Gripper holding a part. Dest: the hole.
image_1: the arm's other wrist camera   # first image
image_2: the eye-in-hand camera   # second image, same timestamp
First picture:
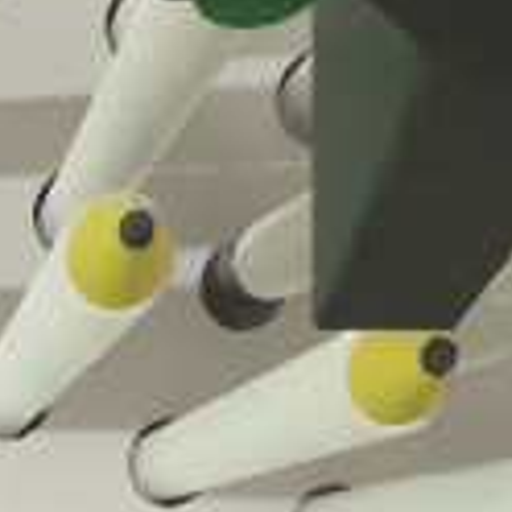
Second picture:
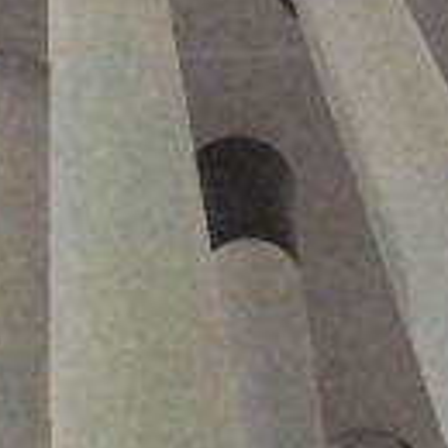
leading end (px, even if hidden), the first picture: [250, 269]
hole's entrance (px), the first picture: [243, 284]
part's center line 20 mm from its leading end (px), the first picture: [281, 254]
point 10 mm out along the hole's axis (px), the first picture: [262, 270]
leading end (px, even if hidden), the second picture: [239, 196]
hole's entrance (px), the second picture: [236, 192]
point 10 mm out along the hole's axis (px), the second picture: [247, 244]
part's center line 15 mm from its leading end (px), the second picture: [249, 292]
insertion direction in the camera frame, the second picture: [0.02, -0.27, 0.96]
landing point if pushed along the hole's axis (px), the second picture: [236, 180]
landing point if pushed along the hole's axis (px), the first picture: [244, 273]
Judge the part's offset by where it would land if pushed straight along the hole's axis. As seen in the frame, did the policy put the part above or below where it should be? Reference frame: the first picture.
Above
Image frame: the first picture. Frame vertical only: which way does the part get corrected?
Toward the bottom
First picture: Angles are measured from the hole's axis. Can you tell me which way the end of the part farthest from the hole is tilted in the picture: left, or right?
Left
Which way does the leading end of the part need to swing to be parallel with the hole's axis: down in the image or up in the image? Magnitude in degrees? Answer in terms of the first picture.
4° down
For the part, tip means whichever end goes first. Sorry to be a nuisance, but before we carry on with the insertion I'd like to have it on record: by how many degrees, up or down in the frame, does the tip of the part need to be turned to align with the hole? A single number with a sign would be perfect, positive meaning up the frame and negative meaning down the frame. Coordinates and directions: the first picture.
-4°
